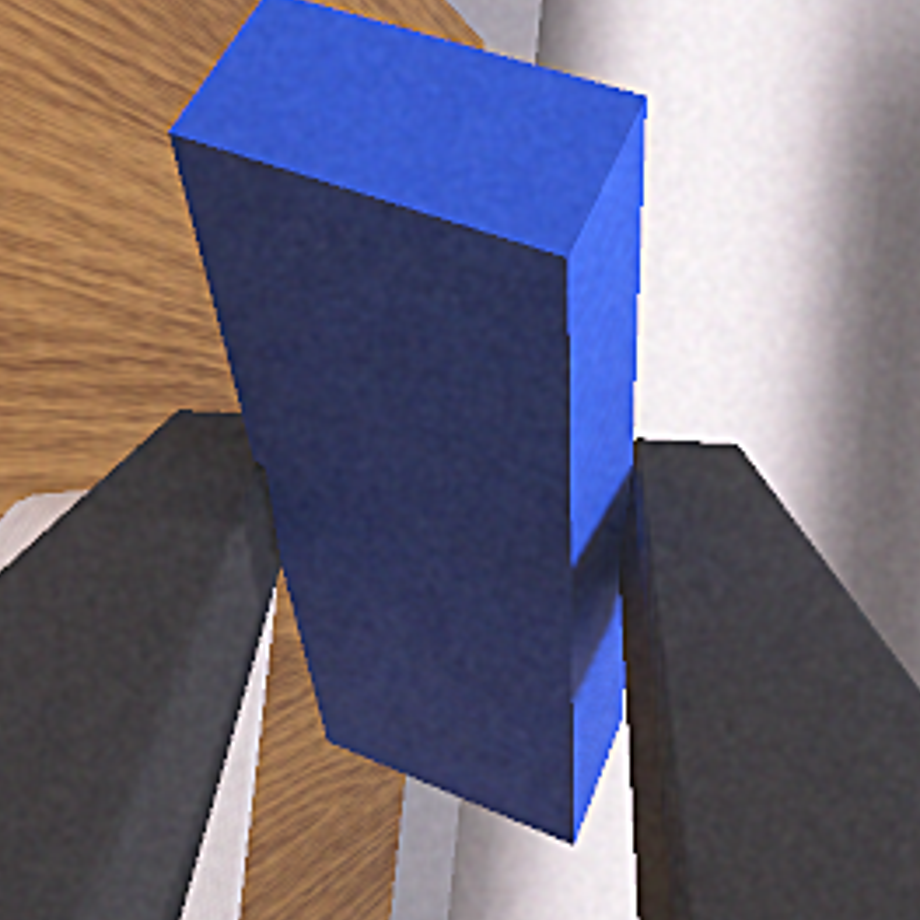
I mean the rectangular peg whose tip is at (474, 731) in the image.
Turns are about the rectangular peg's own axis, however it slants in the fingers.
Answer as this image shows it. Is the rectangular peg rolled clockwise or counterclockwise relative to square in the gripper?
Clockwise
